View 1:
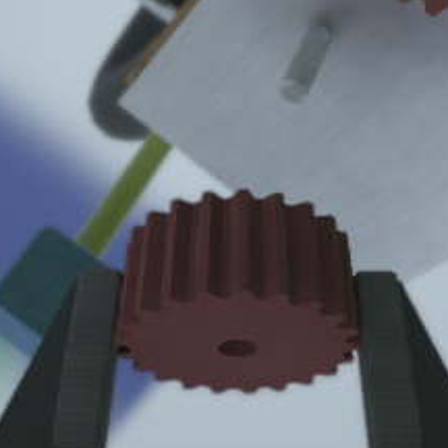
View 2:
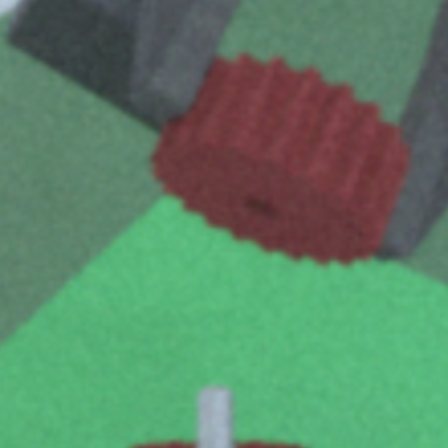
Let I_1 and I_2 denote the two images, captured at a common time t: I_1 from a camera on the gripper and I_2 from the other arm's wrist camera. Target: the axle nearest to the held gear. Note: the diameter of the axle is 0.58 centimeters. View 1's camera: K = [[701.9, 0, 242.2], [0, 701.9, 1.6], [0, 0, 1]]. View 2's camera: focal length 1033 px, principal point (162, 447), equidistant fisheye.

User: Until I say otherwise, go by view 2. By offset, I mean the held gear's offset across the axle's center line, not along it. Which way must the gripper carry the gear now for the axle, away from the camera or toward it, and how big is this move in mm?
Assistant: Away from the camera, 13 mm.
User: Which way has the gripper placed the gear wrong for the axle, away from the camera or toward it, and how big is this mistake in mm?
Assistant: Toward the camera, 13 mm.
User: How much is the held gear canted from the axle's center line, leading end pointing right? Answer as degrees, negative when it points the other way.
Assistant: -22
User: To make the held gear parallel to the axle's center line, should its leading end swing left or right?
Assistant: Right
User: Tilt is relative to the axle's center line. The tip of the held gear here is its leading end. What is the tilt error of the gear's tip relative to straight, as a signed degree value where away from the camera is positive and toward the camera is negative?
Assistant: -3°
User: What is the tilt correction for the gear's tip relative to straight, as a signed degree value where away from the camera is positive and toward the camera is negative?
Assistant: +3°
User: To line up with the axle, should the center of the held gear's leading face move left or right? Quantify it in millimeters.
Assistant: Left, 7 mm
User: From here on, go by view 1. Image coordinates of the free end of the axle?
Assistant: (291, 94)
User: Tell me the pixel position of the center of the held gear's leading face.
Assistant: (238, 251)
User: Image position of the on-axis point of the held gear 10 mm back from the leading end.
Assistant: (238, 309)
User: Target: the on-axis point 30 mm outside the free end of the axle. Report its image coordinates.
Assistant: (236, 210)
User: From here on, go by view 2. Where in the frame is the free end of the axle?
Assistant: (215, 387)
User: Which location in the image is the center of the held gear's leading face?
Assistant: (261, 208)
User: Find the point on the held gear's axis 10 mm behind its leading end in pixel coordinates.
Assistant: (284, 155)
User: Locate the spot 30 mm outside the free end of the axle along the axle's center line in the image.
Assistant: (216, 213)
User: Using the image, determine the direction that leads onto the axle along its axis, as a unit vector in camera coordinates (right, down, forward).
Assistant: [-0.01, 0.99, -0.11]
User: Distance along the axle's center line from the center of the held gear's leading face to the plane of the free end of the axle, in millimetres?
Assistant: 26 mm
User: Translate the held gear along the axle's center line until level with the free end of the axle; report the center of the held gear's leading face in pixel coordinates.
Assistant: (263, 373)
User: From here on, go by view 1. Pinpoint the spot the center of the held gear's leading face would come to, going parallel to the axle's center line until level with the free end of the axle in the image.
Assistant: (283, 150)
